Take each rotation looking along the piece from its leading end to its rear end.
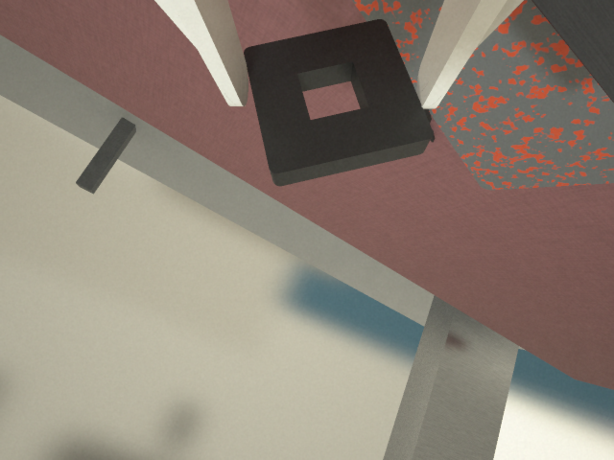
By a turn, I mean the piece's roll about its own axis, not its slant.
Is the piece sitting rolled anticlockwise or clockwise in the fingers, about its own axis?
Clockwise
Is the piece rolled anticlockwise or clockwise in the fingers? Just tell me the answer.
Clockwise
